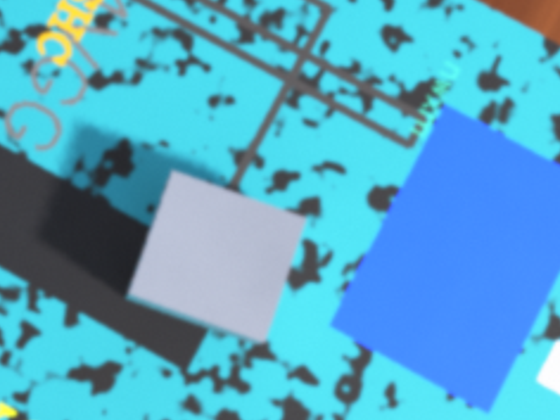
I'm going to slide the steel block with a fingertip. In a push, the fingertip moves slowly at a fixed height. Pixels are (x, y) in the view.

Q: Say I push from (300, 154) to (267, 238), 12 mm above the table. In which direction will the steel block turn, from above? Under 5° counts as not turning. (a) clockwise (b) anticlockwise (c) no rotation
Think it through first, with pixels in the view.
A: In the view, it goes mostly down.
The center of mass is at (213, 259).
The push's line passes right of the center of mass.
Pushing down, right of the center of mass, turns it clockwise.
Answer: a
